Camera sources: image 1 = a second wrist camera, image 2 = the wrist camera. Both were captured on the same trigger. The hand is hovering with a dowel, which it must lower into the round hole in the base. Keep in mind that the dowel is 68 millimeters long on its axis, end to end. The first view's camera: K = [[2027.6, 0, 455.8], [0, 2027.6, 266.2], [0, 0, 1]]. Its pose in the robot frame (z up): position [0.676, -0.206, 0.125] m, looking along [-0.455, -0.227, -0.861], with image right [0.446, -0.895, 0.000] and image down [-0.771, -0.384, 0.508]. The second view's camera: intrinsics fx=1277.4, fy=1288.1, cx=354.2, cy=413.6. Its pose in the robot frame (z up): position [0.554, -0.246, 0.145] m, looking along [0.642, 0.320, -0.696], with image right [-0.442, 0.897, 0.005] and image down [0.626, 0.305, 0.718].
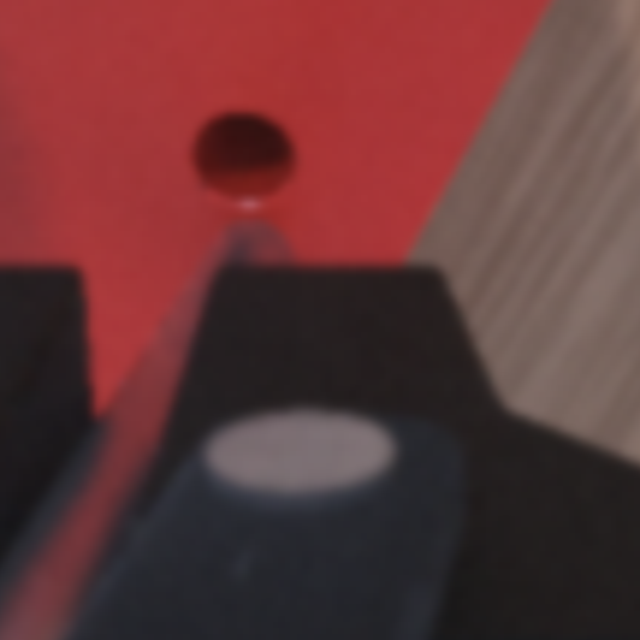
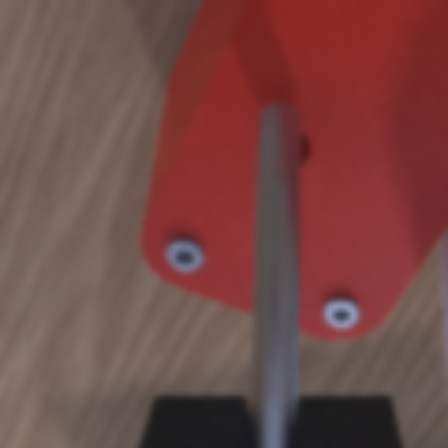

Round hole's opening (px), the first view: [243, 159]
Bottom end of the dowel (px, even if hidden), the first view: [252, 258]
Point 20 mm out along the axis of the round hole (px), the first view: [201, 371]
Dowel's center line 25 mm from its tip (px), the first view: [190, 376]
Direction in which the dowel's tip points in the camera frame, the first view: [0.00, -0.20, 0.98]
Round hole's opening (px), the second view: [285, 150]
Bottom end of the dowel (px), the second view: [279, 113]
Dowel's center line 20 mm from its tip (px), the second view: [276, 284]
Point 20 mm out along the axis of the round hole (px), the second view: [278, 273]
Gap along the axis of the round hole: 0.0012 m
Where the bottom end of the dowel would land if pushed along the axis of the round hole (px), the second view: [279, 106]
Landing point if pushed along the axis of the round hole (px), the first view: [254, 247]
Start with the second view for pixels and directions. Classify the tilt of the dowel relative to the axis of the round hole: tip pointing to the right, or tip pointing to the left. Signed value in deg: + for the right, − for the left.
-2.1
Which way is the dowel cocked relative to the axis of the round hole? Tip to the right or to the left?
Left
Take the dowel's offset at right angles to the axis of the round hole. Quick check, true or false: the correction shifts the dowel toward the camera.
False
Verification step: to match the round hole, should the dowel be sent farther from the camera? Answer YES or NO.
YES
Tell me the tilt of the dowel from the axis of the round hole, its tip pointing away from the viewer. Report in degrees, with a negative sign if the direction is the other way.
-19.1
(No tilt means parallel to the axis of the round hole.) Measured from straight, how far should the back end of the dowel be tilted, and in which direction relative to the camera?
19.1°, toward the camera
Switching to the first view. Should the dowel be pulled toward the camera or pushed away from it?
pulled
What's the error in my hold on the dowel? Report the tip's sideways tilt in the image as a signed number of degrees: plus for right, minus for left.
4.1°
